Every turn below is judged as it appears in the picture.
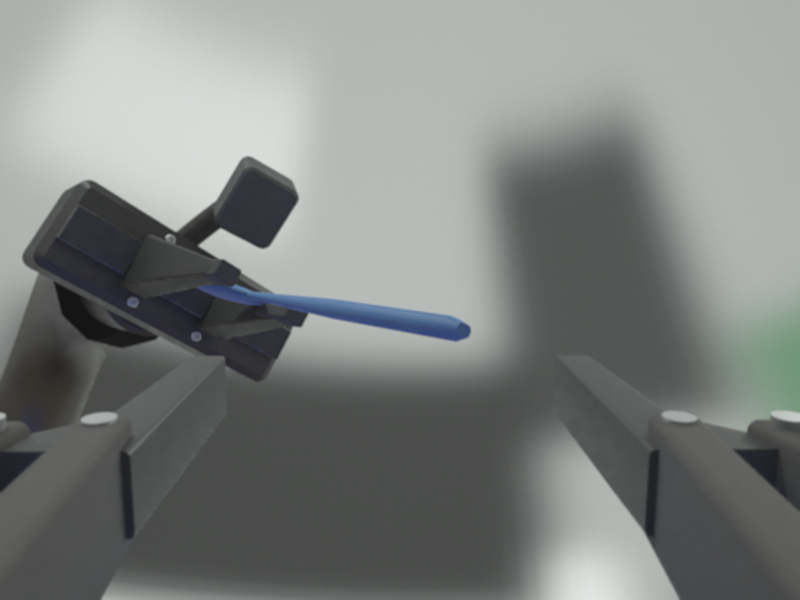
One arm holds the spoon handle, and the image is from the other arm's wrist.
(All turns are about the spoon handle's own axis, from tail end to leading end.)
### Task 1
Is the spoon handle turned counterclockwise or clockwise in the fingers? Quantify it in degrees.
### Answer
counterclockwise, 10°
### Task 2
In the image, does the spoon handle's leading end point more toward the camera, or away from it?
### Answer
toward
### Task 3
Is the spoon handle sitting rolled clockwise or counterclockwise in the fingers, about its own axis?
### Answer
counterclockwise
